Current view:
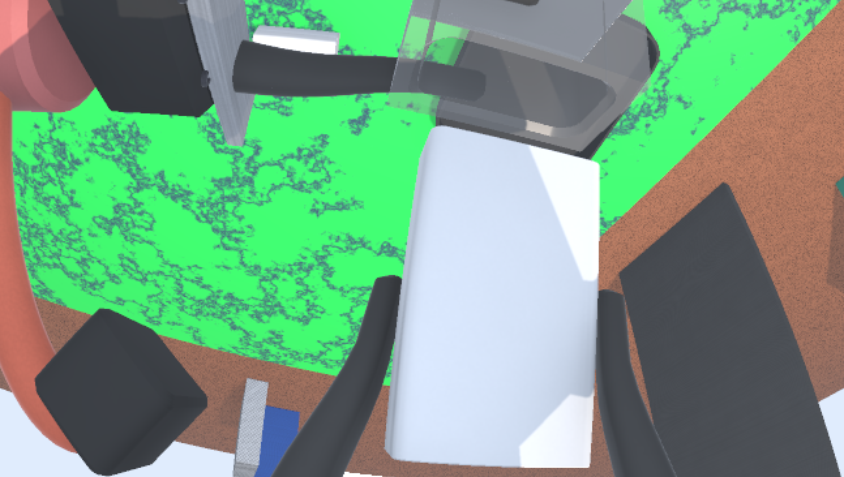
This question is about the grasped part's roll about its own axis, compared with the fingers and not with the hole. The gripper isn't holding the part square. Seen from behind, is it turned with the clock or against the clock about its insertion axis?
It's turned with the clock.
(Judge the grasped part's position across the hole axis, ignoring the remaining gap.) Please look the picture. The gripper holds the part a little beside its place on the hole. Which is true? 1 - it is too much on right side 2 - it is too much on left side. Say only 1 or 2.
1
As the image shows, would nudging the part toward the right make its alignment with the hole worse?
Yes
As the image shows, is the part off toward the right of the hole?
Yes
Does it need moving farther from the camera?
Yes.
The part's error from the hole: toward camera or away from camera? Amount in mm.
Toward camera, 3 mm.
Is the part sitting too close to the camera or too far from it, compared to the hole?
Too close
